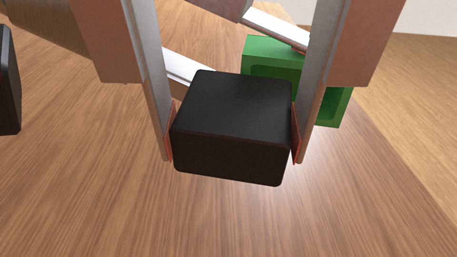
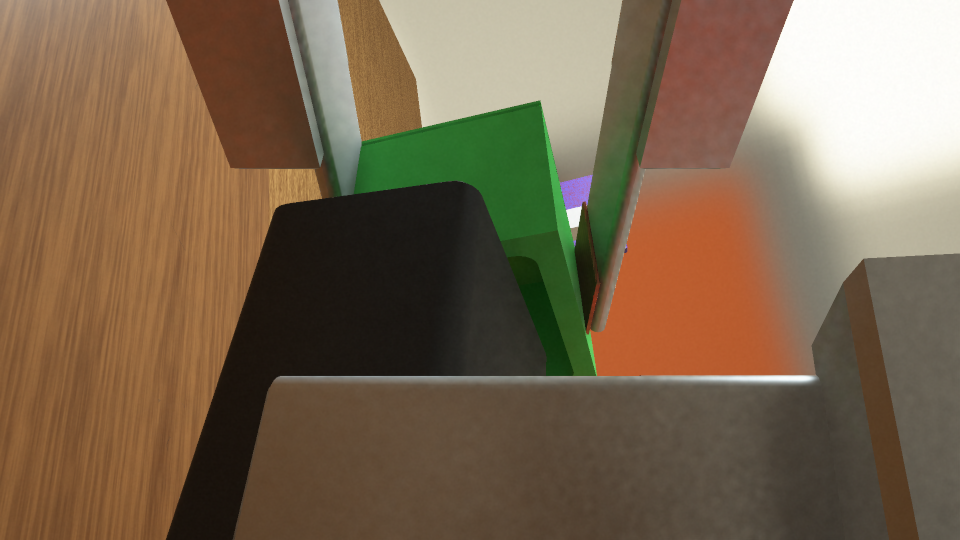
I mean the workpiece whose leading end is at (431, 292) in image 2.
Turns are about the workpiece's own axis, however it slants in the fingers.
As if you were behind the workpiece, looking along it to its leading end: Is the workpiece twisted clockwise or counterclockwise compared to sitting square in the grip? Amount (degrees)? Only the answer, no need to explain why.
clockwise, 2 degrees
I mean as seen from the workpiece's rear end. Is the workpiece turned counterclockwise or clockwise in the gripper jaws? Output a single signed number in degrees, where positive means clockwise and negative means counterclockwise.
2
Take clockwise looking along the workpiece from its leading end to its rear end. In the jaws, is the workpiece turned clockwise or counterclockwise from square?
counterclockwise
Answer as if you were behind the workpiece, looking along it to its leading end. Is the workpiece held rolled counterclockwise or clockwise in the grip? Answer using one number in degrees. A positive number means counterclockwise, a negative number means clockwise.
-2
